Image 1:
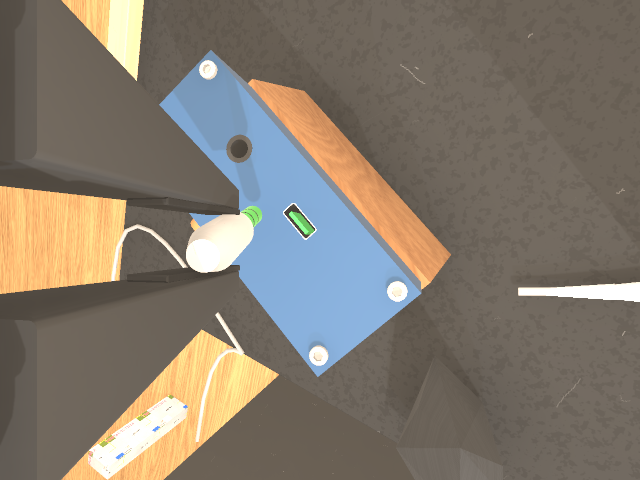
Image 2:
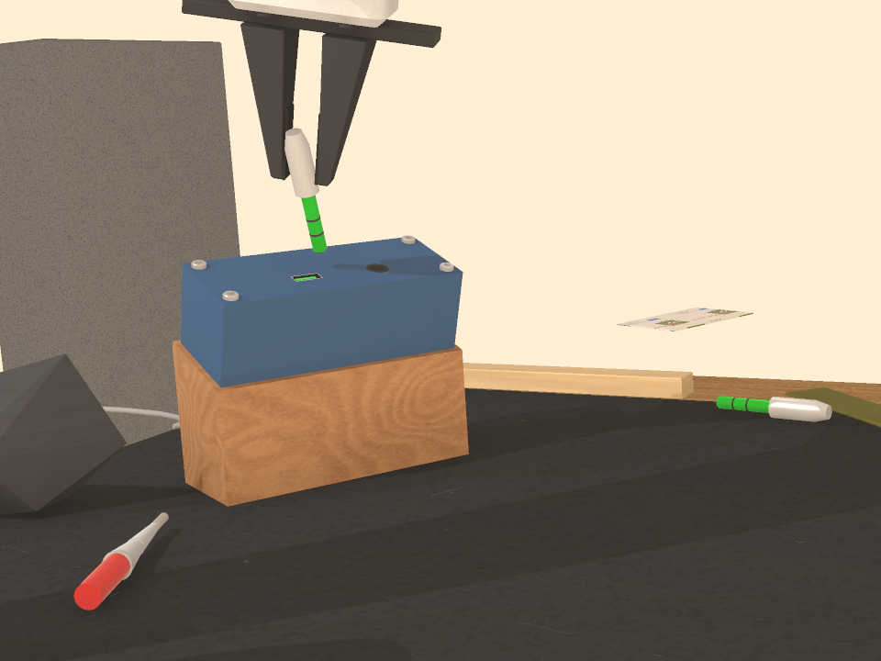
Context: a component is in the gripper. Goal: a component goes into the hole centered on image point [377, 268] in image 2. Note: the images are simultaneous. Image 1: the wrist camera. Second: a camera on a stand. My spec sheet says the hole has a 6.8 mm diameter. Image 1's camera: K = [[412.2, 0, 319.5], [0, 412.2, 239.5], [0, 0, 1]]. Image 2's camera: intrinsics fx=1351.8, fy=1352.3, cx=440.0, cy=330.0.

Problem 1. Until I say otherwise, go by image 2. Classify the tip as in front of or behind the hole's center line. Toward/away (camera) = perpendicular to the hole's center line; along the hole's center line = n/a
In front

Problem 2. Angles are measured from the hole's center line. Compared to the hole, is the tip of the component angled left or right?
Right.

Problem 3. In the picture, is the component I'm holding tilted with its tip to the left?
No

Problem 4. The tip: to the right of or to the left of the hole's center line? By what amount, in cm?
2.59 cm left

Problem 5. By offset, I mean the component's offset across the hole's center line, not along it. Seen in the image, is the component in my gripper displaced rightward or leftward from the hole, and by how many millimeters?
Leftward, 25.9 mm

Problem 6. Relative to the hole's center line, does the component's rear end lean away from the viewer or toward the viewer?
Toward

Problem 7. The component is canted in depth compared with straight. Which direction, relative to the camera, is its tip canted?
Away from the camera
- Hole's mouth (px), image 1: (239, 148)
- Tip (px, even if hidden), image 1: (253, 214)
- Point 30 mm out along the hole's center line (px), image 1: (195, 126)
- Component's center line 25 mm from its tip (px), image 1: (238, 227)
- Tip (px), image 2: (320, 250)
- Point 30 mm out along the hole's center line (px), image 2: (382, 205)
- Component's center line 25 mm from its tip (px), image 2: (309, 201)
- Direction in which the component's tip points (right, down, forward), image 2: [0.14, 0.81, 0.57]
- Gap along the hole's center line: 0.77 cm
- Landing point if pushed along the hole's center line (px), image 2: (319, 266)
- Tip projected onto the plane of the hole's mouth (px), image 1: (261, 215)

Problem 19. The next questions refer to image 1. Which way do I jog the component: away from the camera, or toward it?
away

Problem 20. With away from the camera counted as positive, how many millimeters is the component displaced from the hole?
-16.5 mm

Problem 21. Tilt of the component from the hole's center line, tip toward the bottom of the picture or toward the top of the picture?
Up
